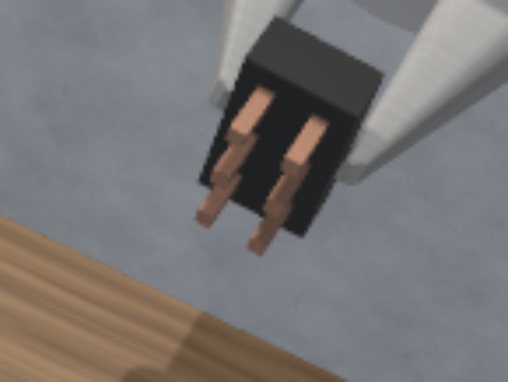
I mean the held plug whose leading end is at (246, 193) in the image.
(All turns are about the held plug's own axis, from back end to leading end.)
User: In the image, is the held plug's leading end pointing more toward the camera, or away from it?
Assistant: Toward

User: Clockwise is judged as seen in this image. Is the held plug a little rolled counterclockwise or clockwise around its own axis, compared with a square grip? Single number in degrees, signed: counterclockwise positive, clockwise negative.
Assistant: +4.7
